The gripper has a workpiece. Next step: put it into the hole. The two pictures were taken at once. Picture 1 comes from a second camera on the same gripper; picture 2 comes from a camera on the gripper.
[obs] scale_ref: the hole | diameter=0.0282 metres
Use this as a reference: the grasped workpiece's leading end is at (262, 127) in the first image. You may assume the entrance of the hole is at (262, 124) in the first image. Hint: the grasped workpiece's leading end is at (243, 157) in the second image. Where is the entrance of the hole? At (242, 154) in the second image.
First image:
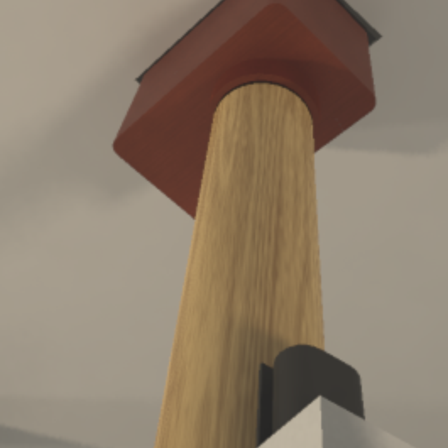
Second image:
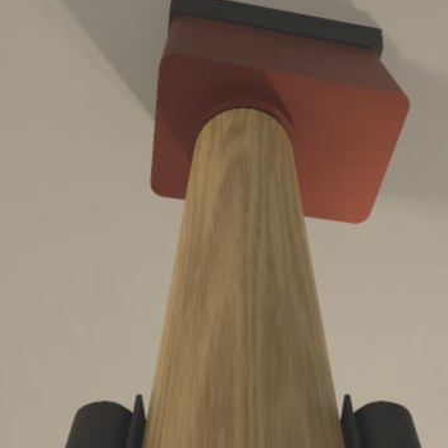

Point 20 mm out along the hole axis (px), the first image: (257, 164)
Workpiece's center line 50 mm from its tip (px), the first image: (254, 245)
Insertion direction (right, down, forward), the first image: [0.10, -0.49, 0.87]
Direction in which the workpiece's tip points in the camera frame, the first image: [0.07, -0.48, 0.87]
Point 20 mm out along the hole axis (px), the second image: (244, 188)
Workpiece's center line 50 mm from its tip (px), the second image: (243, 254)
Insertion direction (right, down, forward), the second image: [-0.03, -0.63, 0.77]
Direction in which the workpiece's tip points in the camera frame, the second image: [0.00, -0.61, 0.79]
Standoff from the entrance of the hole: 1.6 mm
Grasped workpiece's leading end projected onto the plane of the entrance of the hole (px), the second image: (243, 154)
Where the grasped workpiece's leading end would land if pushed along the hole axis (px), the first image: (262, 124)
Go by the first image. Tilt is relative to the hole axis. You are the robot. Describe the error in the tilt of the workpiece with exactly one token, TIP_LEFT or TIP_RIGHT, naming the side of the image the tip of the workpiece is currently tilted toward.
TIP_LEFT
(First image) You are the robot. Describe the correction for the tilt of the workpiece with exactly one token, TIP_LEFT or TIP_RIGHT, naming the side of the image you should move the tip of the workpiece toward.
TIP_RIGHT
